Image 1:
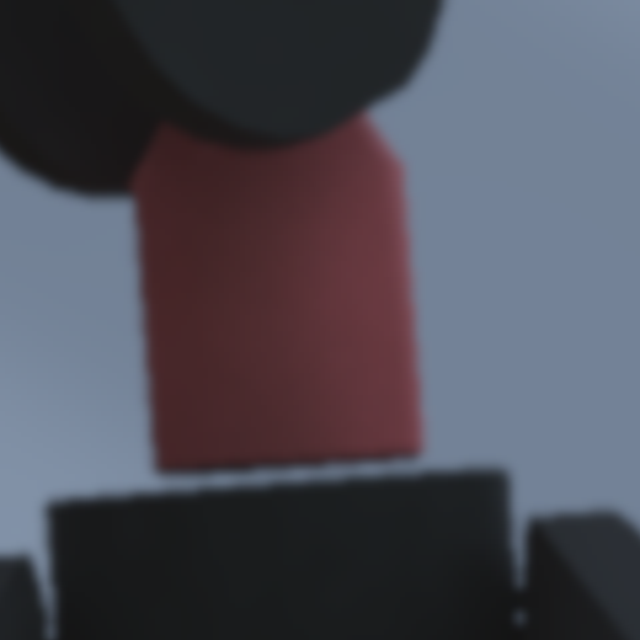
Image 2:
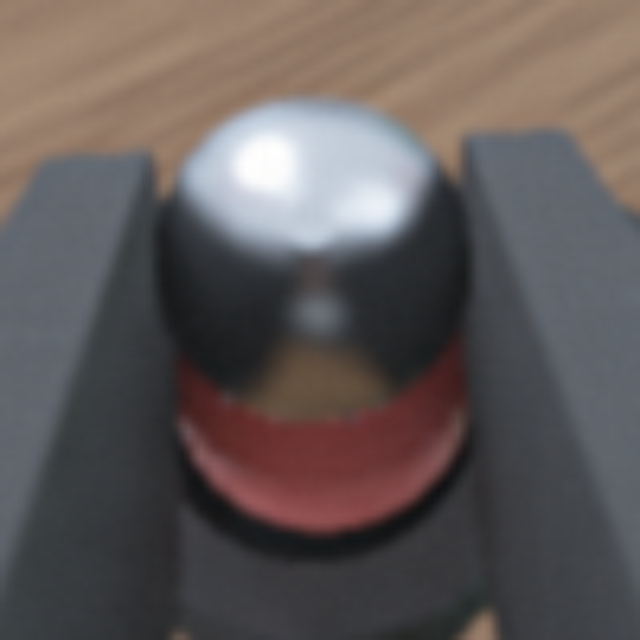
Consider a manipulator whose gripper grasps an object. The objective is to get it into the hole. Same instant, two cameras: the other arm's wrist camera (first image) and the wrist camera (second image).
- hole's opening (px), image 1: [277, 482]
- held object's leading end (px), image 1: [290, 469]
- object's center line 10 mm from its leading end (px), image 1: [277, 295]
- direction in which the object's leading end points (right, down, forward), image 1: [0.07, 1.00, 0.00]
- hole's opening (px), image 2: [316, 396]
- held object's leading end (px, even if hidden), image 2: [324, 383]
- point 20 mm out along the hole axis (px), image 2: [308, 323]
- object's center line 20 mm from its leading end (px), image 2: [318, 307]
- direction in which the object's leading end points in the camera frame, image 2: [-0.07, 0.27, 0.96]
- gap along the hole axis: 0.7 mm
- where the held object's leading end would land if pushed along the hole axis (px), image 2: [324, 385]
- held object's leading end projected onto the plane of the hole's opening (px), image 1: [291, 481]
